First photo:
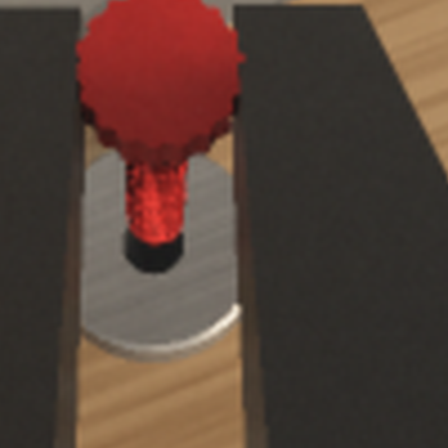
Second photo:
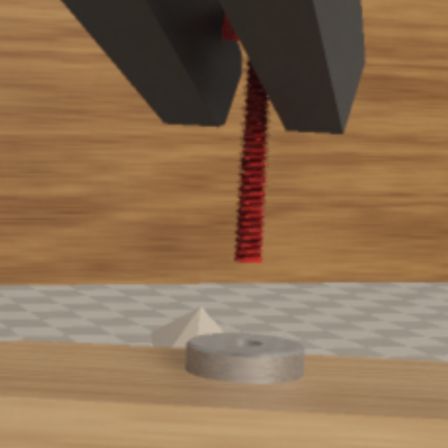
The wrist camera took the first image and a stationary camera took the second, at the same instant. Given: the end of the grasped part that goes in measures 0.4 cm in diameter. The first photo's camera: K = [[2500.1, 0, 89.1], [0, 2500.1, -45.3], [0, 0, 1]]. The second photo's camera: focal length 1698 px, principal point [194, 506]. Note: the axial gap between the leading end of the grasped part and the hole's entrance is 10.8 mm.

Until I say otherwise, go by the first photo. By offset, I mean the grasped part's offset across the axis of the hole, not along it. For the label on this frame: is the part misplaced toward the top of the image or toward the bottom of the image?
Bottom
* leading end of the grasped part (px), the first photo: [155, 216]
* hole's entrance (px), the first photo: [153, 243]
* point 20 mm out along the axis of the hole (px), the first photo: [155, 163]
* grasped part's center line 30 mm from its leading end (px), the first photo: [159, 72]
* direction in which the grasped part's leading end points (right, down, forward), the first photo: [0.02, 0.37, 0.93]
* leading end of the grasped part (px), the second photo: [248, 261]
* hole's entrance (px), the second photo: [246, 343]
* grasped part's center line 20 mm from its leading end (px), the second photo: [256, 101]
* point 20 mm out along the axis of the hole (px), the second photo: [254, 188]
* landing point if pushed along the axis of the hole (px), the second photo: [243, 344]
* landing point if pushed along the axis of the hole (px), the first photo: [153, 257]
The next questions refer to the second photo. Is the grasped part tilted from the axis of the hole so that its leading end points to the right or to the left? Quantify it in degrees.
0°
